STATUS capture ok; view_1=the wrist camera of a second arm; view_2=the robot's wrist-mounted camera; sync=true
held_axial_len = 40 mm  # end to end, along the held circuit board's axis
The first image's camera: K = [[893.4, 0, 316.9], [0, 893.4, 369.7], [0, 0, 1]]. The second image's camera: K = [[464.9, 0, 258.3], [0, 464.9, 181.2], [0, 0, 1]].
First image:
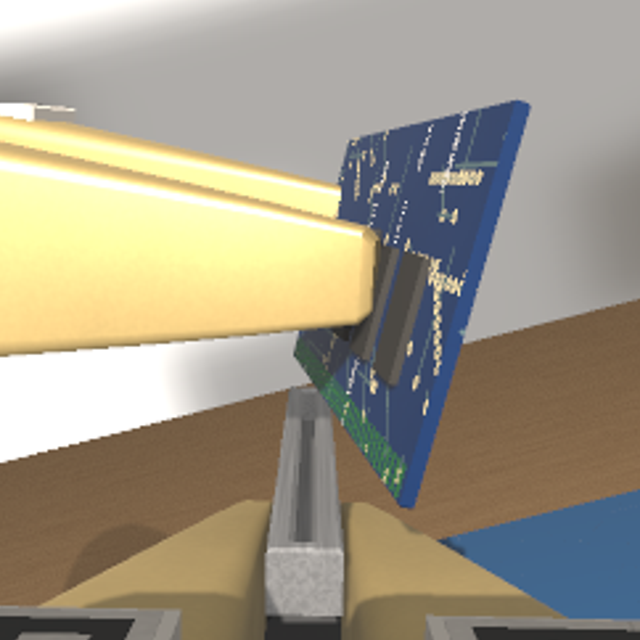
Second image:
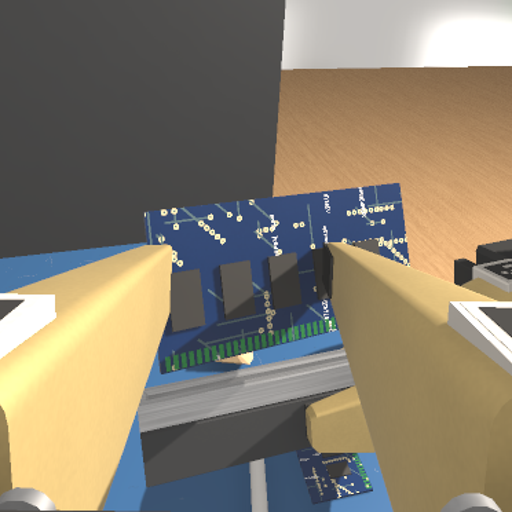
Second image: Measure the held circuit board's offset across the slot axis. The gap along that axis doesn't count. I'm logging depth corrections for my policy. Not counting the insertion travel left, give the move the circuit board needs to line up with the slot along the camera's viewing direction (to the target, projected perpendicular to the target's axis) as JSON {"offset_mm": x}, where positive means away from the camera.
{"offset_mm": -4.4}
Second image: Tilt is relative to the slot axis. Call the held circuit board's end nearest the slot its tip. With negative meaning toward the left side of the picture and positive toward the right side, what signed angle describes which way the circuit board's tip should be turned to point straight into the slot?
-4°
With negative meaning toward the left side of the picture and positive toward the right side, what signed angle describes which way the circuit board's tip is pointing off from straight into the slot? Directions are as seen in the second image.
+4°
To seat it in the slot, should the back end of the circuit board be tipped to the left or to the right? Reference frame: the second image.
right
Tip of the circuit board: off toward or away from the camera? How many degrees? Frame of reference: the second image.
Toward, 12°
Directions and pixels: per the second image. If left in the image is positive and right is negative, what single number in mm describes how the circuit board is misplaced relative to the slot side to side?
-1.5 mm
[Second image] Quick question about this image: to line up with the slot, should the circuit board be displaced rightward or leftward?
It should be displaced leftward.
